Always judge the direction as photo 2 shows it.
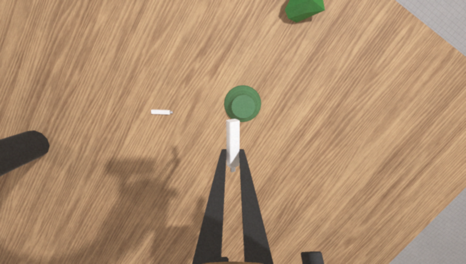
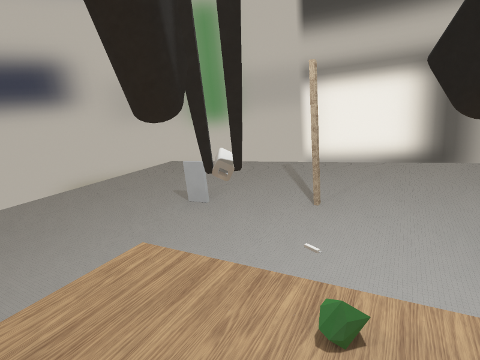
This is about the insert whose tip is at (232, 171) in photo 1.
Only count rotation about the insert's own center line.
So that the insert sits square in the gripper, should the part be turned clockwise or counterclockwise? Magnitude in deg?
Counterclockwise, 31°
